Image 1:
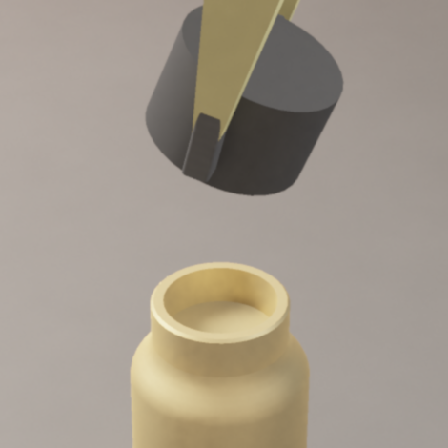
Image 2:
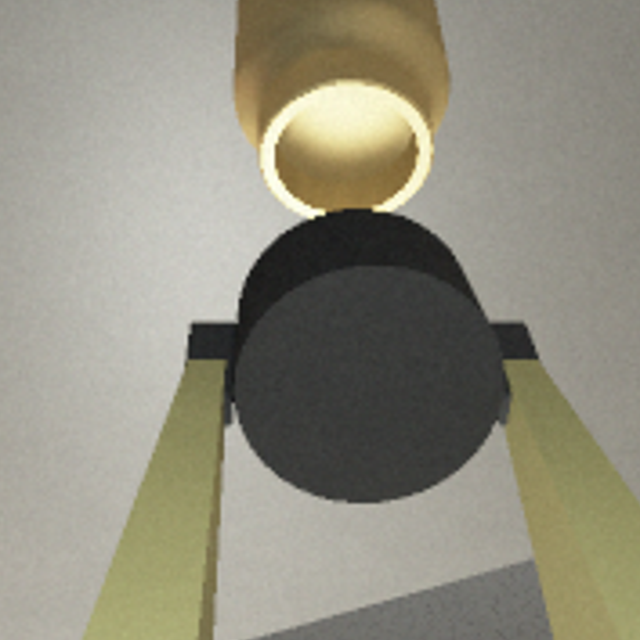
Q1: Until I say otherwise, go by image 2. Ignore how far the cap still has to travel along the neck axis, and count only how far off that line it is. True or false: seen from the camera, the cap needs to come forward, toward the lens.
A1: False

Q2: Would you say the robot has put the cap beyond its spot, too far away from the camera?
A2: No

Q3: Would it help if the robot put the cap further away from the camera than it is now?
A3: Yes

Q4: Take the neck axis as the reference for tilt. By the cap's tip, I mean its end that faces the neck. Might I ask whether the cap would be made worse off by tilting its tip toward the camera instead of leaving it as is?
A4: No

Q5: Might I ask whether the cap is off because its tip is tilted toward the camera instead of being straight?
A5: No

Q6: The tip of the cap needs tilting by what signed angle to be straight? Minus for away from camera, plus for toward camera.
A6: +22°

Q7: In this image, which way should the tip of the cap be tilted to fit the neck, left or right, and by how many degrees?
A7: Right, 3 degrees

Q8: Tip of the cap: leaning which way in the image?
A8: Left

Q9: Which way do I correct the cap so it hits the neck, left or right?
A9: right

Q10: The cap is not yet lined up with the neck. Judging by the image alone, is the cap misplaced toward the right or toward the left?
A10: Toward the left
